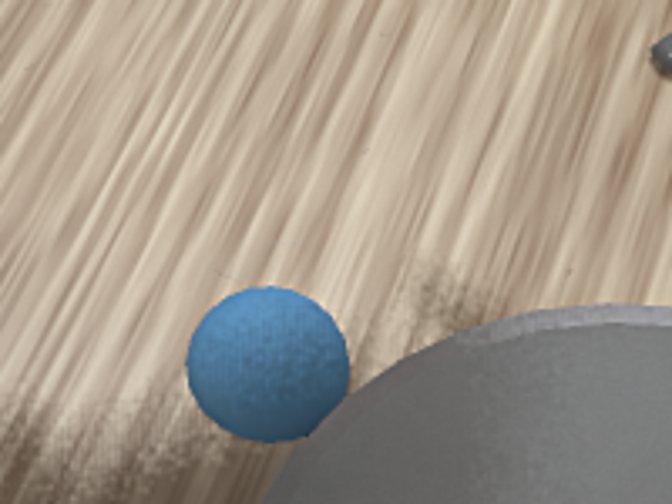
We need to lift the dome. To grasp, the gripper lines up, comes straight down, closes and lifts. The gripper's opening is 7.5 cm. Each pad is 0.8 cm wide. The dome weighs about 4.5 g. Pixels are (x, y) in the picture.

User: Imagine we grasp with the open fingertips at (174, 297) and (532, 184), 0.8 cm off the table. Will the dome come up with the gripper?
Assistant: No.
